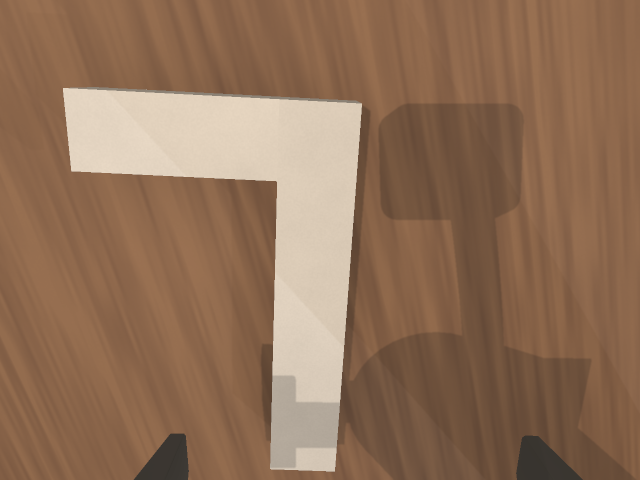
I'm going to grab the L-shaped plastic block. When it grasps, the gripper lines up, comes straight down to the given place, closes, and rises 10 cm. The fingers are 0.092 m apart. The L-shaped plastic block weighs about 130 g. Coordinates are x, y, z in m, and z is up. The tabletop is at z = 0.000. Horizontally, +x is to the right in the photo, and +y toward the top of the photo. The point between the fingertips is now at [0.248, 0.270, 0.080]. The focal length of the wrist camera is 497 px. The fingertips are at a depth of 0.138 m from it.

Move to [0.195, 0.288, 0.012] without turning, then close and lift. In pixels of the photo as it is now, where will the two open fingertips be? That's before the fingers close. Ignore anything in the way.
[91, 293] and [324, 295]

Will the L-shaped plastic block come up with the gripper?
No
